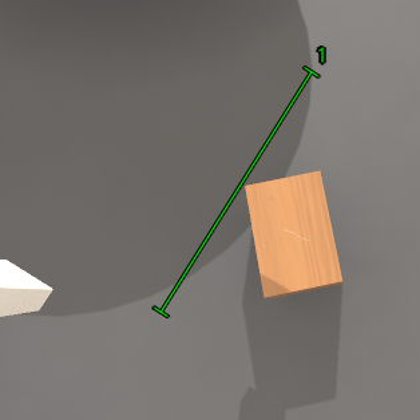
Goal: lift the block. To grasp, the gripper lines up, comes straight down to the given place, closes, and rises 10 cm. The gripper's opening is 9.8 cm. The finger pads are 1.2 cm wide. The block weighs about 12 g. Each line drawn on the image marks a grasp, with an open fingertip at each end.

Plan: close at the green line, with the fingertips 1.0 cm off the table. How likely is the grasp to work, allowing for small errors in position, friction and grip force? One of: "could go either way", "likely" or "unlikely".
unlikely
